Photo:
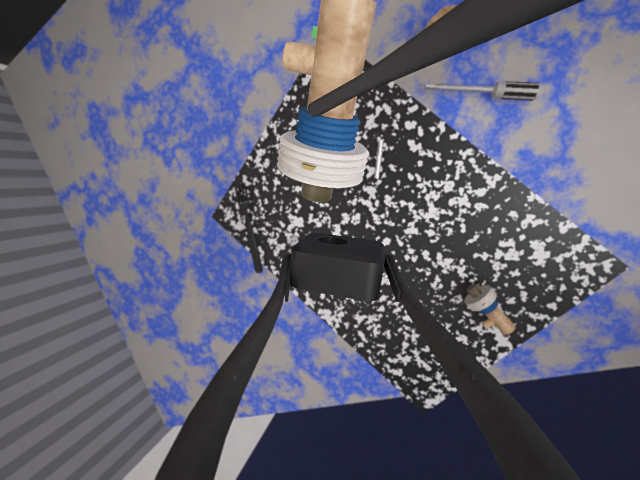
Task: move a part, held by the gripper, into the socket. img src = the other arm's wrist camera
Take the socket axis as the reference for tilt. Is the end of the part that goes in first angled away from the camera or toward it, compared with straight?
away
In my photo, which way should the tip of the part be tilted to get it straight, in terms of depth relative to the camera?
Toward the camera
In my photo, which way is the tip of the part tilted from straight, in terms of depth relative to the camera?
Away from the camera
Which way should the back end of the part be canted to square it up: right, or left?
It should be canted left.
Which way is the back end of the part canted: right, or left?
It's canted right.
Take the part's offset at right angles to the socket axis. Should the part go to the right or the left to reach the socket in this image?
The right
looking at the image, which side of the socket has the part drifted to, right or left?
left
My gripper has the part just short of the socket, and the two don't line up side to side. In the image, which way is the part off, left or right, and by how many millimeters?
Left, 8.6 mm
